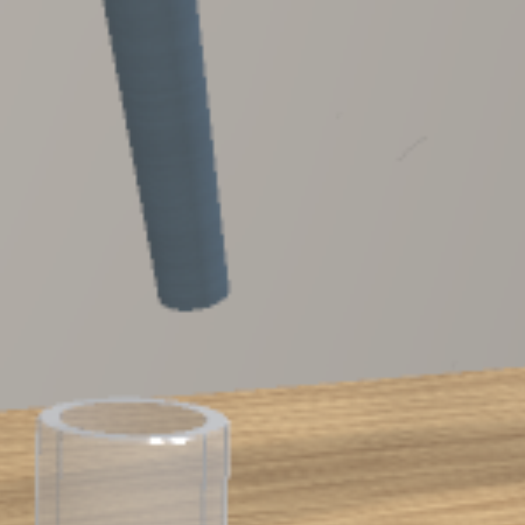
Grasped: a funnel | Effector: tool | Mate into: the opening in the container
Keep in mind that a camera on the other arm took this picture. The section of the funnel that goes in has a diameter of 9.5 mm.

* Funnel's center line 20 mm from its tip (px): [167, 119]
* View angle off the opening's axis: 77°
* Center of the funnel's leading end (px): [194, 294]
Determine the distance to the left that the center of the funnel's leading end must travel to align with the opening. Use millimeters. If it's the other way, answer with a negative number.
6
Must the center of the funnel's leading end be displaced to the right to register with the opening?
No
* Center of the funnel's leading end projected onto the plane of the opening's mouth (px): [190, 436]
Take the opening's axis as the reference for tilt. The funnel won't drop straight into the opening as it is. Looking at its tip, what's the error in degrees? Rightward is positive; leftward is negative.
+9°
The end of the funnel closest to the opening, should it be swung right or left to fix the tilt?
It should be swung left.
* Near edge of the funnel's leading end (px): [195, 310]
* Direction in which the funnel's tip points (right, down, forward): [0.13, 0.86, 0.50]
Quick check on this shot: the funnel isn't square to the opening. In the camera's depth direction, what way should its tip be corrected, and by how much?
Toward the camera, 18°
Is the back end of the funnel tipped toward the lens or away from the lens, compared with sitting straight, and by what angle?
Toward the lens, 18°
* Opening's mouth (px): [133, 417]
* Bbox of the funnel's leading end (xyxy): [158, 277, 229, 311]
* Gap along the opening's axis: 16 mm
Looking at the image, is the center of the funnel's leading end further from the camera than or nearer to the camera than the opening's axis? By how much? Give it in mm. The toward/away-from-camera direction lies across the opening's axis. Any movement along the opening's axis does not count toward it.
Nearer, 8 mm
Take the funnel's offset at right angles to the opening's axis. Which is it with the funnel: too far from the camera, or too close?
Too close to the camera, 8 mm.
